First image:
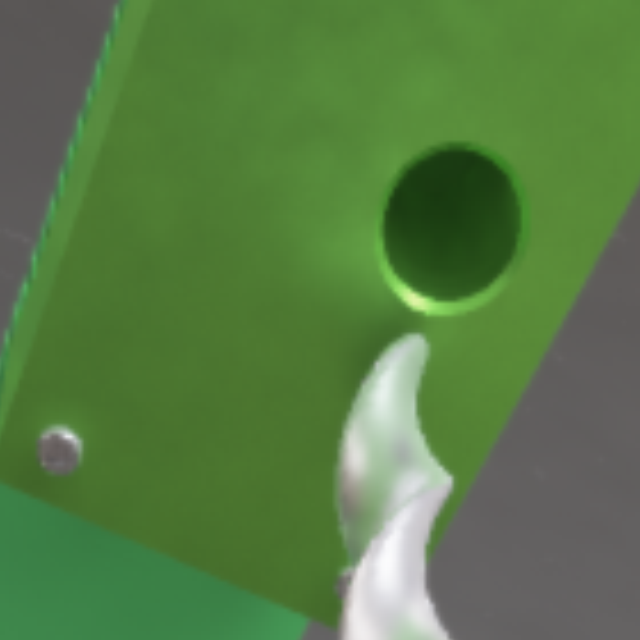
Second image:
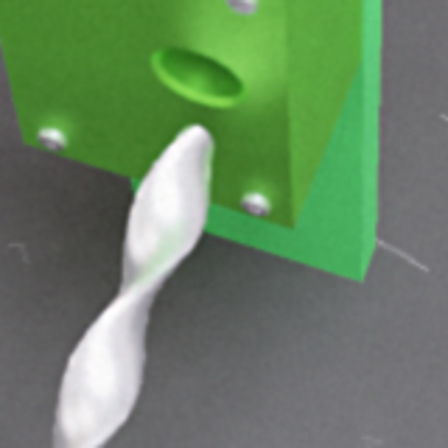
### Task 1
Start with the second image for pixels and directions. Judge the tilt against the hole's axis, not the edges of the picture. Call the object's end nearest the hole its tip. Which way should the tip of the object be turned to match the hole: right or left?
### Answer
Right

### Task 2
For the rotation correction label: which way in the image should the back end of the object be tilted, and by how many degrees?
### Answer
Left, 1.5°

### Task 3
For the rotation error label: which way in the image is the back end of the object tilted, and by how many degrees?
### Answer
Right, 1.5°

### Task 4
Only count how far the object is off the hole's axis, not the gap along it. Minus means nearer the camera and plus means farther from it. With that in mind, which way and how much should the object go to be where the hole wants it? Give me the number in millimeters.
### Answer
-12.1 mm

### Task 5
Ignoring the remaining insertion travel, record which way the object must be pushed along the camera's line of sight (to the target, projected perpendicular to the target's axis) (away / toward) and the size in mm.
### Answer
Toward, 12.1 mm

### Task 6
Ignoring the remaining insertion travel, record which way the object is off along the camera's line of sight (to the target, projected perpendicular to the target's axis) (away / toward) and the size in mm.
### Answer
Away, 12.1 mm

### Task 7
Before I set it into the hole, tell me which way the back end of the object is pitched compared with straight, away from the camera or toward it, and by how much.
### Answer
Away from the camera by 5.4°

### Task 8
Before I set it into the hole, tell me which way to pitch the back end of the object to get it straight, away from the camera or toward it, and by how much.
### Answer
Toward the camera by 5.4°

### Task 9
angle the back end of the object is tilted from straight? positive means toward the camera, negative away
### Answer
-5.4°

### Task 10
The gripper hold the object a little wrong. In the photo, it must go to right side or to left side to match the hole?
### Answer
Left side
